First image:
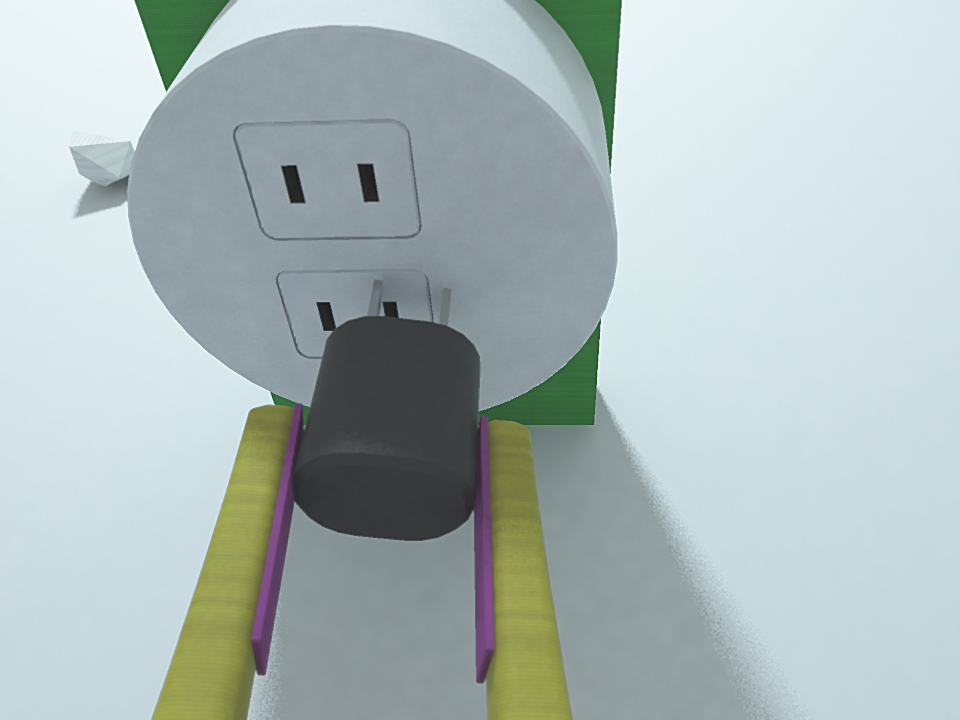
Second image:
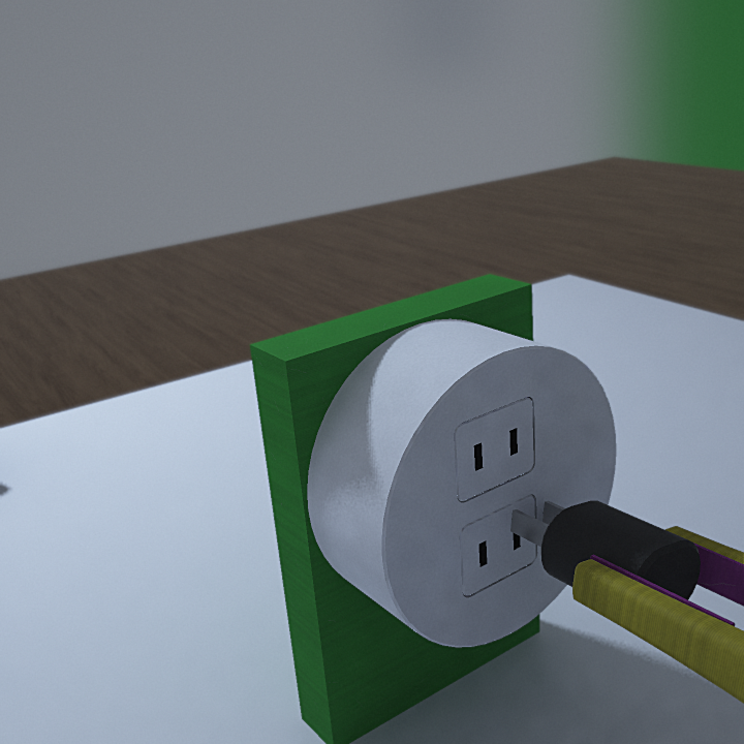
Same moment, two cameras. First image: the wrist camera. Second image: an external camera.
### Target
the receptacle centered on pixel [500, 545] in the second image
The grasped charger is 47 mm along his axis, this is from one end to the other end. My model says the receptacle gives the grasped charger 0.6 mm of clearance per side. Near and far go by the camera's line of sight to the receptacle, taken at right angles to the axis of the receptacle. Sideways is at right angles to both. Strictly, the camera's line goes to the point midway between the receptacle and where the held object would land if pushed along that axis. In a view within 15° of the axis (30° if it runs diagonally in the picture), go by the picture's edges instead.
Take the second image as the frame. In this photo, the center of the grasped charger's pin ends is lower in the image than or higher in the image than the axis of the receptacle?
Higher
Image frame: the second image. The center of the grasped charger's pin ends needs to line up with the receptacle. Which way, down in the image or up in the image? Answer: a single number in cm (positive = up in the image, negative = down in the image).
-1.1
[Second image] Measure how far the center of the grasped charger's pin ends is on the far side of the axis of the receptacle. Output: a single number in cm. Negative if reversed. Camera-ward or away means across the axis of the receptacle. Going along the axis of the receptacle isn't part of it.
0.5
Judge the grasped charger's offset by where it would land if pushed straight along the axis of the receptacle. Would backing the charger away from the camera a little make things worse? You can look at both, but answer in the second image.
Yes
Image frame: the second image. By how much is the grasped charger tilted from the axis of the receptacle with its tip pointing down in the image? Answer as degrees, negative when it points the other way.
1
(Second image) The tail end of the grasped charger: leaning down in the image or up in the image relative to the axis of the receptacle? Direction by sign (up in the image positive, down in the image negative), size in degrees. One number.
1
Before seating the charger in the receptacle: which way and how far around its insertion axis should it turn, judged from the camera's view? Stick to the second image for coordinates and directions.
counterclockwise 10°
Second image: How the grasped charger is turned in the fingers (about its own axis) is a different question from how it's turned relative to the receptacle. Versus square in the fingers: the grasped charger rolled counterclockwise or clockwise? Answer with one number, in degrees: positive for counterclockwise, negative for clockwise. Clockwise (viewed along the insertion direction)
0
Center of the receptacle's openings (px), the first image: (359, 316)
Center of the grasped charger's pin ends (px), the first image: (411, 295)
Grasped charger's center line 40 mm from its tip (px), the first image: (387, 465)
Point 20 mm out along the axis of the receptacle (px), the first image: (341, 392)
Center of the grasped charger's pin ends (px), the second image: (528, 515)
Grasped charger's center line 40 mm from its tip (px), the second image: (645, 571)
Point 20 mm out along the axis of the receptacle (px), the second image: (552, 575)
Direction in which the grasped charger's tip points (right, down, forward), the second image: [-0.59, -0.23, 0.77]
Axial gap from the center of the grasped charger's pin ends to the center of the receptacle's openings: 0.0 cm
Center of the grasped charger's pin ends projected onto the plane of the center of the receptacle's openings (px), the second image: (527, 514)
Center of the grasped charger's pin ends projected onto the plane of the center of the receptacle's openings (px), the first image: (412, 294)
